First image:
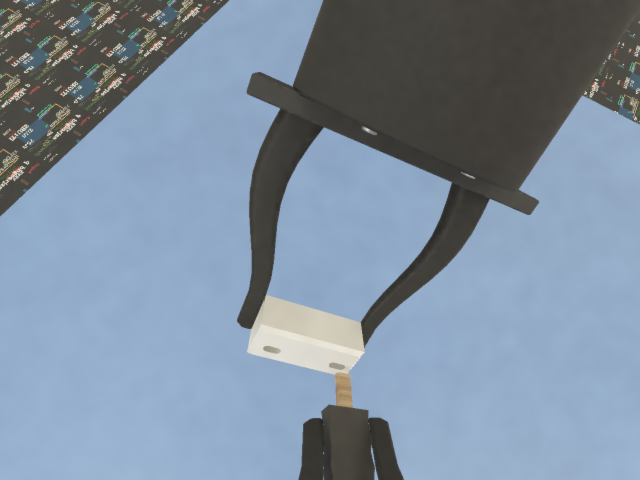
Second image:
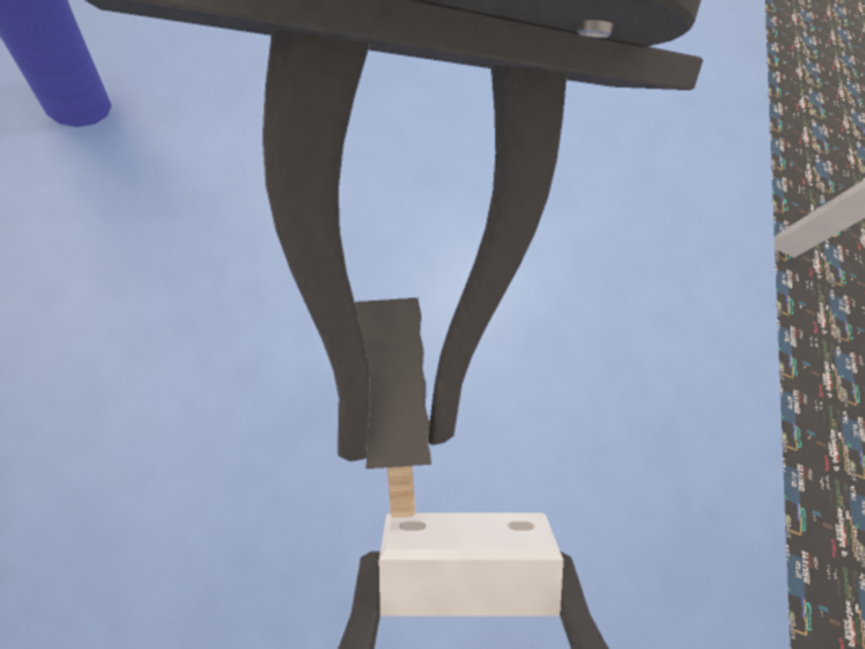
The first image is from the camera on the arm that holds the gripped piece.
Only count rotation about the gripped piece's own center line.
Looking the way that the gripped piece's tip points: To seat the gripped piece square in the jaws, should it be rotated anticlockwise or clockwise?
anticlockwise
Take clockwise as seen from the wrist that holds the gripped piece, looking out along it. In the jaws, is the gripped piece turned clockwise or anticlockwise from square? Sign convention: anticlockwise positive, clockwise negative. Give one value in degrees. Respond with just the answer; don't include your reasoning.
-22.9
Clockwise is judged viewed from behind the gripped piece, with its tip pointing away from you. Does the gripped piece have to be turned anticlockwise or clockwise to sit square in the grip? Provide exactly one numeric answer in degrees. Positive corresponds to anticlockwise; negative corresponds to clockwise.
22.9
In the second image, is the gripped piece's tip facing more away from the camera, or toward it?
away
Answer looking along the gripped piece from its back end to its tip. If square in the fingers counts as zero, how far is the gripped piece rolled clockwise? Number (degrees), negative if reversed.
22.9
